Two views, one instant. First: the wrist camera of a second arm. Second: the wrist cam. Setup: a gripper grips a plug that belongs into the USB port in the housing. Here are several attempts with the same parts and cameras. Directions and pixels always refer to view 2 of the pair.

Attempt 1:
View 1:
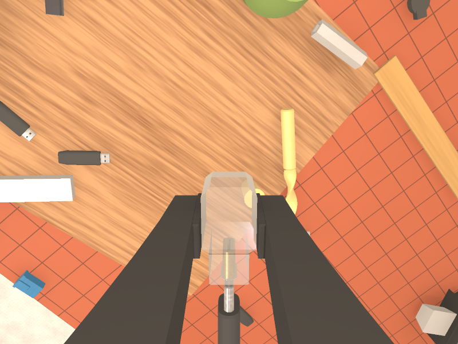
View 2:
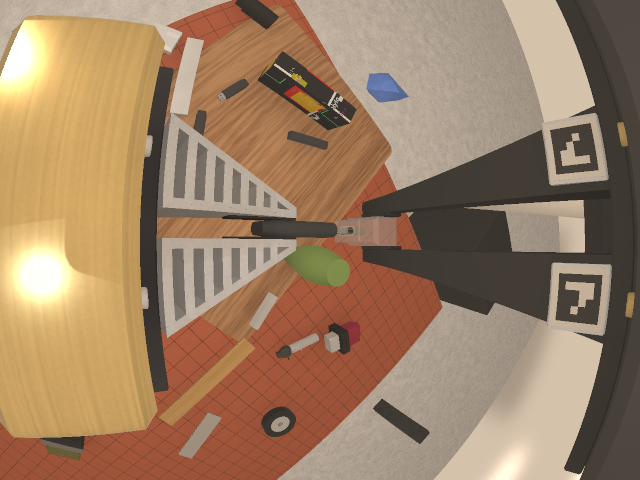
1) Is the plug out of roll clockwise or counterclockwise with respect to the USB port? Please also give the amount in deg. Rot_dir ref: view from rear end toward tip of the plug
0°

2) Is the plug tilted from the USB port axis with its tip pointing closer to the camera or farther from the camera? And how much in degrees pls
0°

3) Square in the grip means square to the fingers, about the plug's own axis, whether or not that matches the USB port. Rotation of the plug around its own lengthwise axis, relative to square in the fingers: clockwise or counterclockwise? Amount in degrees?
0°

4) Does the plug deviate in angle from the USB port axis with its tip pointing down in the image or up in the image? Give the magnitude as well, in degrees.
0°
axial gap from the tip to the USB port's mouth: 2.6 mm

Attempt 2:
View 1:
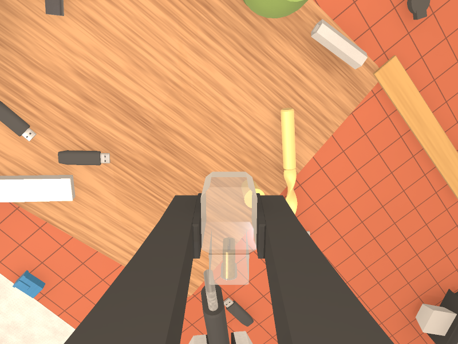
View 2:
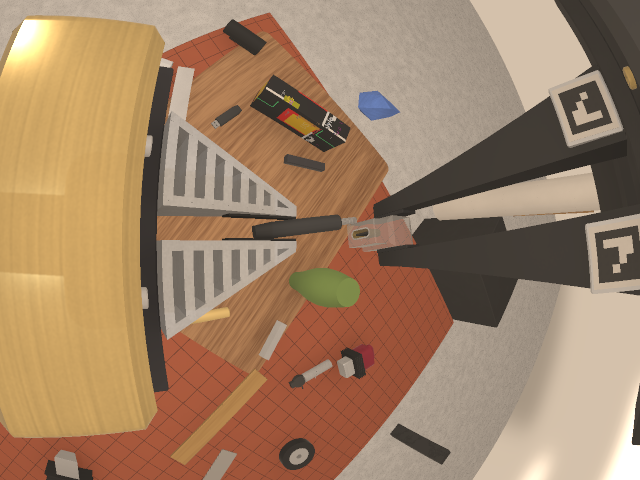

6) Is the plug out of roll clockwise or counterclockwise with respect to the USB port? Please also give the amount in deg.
clockwise, 8°

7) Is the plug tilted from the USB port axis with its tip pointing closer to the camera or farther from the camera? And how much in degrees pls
closer, 17°

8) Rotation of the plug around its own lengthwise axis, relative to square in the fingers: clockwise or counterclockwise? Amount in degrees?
clockwise, 1°

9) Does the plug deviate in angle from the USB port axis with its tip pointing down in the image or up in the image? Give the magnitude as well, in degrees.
up, 9°
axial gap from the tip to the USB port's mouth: 3.2 mm

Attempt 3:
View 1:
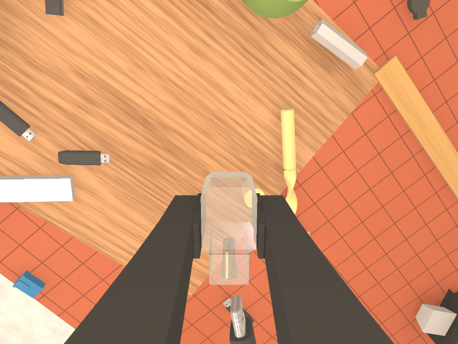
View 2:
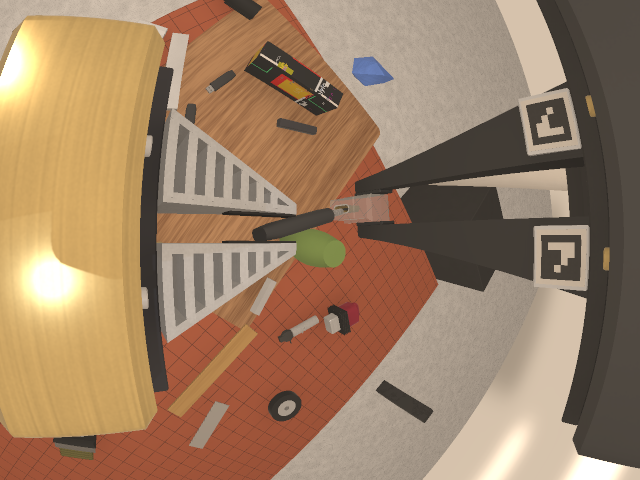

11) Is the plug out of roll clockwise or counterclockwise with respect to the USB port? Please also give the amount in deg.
counterclockwise, 2°

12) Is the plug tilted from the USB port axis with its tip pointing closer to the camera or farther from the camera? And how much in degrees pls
farther, 4°

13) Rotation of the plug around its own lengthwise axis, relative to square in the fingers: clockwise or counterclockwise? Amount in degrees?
counterclockwise, 3°

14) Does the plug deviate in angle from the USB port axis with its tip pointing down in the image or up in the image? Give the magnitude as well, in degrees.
up, 11°
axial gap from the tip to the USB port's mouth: 6.7 mm
